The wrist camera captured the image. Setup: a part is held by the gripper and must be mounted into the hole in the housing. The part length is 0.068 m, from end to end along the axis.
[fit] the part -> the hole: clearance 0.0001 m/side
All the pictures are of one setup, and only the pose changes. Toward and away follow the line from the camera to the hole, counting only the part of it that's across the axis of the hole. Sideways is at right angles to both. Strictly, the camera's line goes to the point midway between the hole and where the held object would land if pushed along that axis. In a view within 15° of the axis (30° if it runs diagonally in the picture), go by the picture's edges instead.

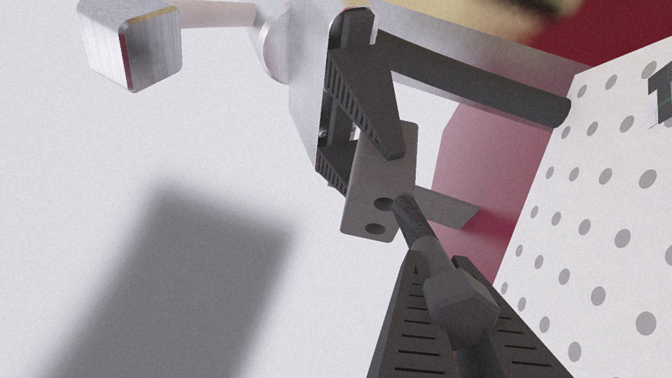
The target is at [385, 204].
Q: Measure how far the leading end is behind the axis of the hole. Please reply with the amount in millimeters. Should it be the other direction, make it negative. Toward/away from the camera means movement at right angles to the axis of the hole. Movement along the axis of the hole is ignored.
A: -7.4
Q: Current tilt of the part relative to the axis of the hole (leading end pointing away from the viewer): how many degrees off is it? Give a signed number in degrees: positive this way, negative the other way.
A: 32
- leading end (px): [403, 205]
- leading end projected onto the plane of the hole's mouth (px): [404, 195]

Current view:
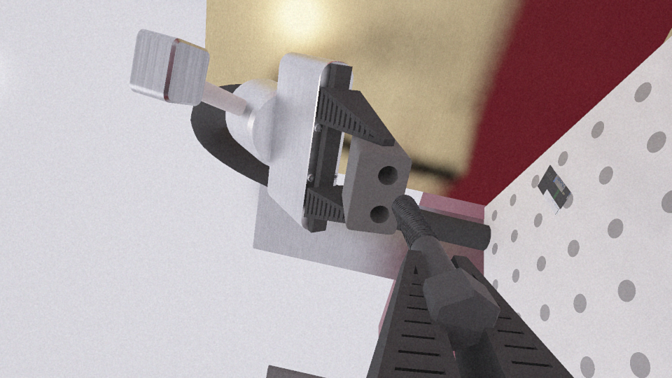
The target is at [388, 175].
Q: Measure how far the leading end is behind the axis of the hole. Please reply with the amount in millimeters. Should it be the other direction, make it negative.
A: 0.0
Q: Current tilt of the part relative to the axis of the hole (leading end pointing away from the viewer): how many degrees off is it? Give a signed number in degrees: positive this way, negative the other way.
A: 0
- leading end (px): [403, 205]
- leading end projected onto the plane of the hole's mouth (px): [388, 175]

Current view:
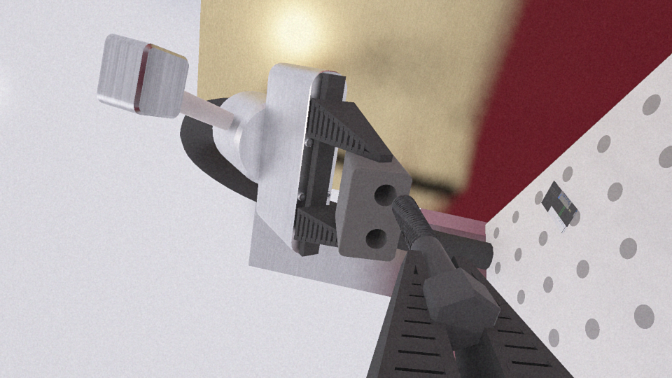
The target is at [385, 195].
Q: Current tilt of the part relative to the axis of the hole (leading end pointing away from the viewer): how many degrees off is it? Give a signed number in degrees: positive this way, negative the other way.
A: -2
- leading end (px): [403, 205]
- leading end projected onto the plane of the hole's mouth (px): [396, 193]

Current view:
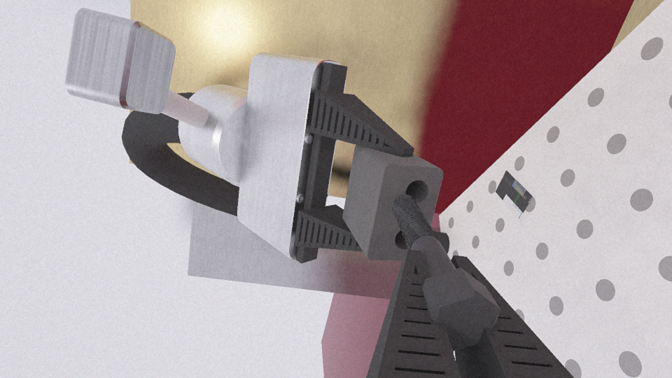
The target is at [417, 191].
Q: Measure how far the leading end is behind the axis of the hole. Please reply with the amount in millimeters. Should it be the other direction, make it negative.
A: -3.3
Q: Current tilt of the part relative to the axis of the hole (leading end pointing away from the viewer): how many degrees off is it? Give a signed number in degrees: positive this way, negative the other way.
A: 7
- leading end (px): [403, 205]
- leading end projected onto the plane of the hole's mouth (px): [399, 201]

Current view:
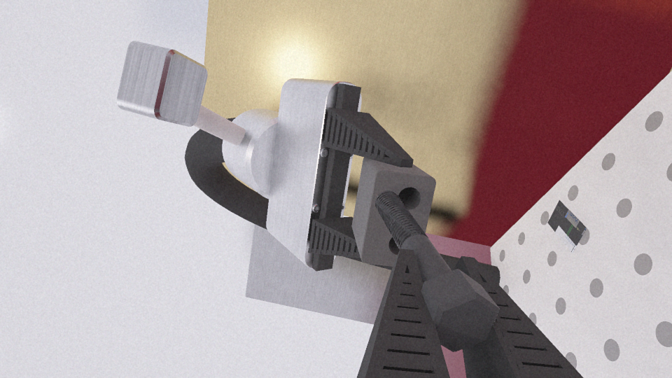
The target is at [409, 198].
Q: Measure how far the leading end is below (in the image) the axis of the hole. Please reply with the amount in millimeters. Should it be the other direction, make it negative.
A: -2.3
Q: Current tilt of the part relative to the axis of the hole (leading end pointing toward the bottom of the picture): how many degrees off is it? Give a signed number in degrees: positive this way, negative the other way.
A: -9
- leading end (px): [386, 201]
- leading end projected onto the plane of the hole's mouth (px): [381, 193]

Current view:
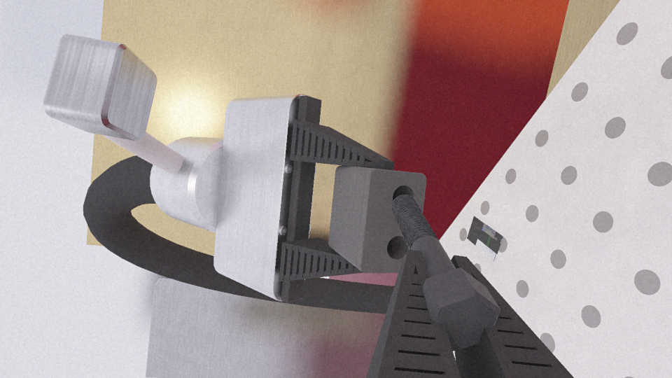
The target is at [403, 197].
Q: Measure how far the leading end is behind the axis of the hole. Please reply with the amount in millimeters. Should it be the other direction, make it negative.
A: -2.4
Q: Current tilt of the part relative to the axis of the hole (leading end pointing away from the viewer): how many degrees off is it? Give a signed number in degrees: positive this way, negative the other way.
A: 13
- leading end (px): [403, 205]
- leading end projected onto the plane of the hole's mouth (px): [396, 203]

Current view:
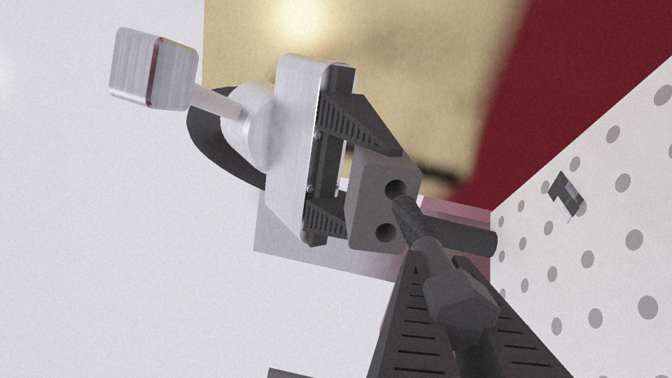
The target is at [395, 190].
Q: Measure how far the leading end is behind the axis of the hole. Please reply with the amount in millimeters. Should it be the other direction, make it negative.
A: 0.1
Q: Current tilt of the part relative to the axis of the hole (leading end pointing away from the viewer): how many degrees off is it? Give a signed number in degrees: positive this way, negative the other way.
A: 0
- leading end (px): [403, 205]
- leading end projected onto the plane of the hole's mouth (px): [395, 190]

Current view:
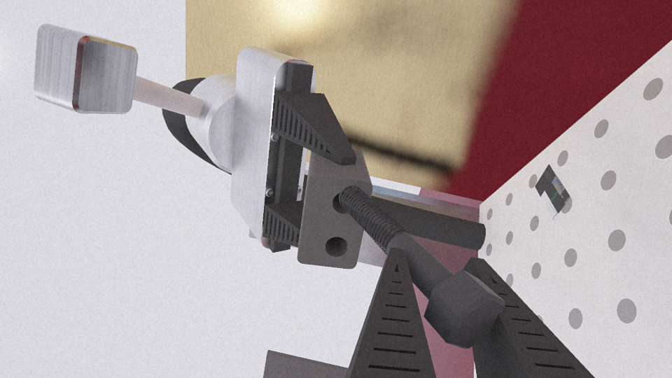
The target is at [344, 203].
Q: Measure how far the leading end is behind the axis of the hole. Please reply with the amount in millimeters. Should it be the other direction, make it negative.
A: -6.8
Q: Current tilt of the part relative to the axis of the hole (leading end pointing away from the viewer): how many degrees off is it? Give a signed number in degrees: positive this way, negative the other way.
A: -8
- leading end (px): [349, 195]
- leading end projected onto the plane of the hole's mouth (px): [348, 187]
